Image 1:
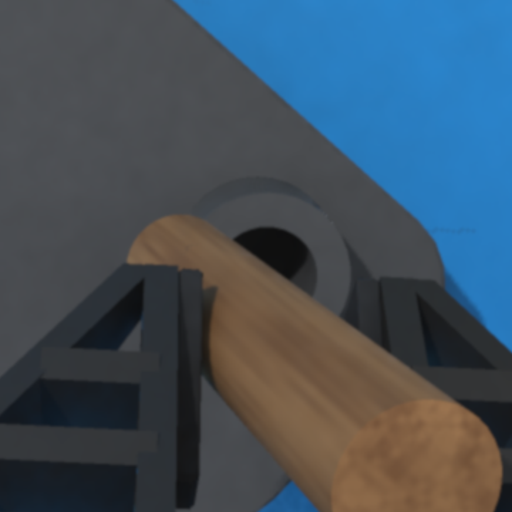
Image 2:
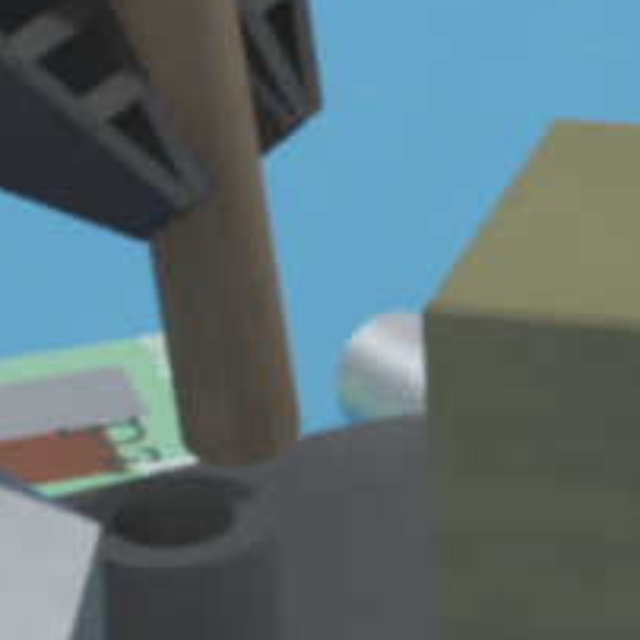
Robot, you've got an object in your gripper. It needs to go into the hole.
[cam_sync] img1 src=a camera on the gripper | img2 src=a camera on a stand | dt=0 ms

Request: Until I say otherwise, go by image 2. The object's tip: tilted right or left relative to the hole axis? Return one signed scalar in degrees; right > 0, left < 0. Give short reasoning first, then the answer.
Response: Tip at (241,429)
30 mm back along its center line: (192,134)
If it were straight, that would be at (221,102)
The difference has a component of 30.4 px left
At about 12.16 px/mm, that's 30.4 / 12.16 = 2.5 mm
Its back end leans asin(2.5 / 30) = 5° that way, so its tip points right
=> 5
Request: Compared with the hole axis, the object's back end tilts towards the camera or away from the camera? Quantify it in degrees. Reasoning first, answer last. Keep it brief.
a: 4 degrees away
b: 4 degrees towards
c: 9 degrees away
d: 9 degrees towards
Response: If it were straight, the object would be seen about 64° from end-on
It's seen about 55° from end-on
Its back end leans 64 - 55 = 9° towards the camera, so its tip points away from the camera
=> d
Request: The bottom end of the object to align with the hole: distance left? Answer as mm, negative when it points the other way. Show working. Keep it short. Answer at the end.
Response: Tip at (241,429), hole at (172,520)
Gap along the axis ≈ 4.6 mm
Pushed straight in, it lands at (243,478)
Its miss has a component of 73.5 px right
Scale that way ≈ 11.93 px/mm
Offset = 73.5 / 11.93 = 6.2 mm
=> 6.2
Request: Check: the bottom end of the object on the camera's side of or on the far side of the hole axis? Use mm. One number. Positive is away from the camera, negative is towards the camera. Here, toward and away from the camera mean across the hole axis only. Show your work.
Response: Image 2: tip at (241,429), hole at (172,520)
Image 1: tip at (178,266), hole at (265,277)
Let g be the gap along the axis, d the offset away from image 2's camera, and s the offset to the right in image 2
s ≈ 6.2 mm
In image 2 it looks 7.2 mm out along the axis: 0.9 g + 0.44 d = 7.2
In image 1 it looks -7.1 mm across the axis (right is positive): -1.0 d - 0.02 s = -7.1
Solving: g = 4.6 mm, d = 7.0 mm
=> 7.0
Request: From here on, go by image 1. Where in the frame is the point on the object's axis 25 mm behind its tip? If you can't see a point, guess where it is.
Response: (251,334)
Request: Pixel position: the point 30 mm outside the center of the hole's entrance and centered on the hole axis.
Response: (307,364)
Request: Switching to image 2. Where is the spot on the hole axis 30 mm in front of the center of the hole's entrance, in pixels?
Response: (151,192)
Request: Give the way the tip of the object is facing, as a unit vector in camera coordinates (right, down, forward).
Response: [0.11, 0.84, 0.53]
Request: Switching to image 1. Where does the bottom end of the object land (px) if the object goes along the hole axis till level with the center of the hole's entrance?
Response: (176,256)
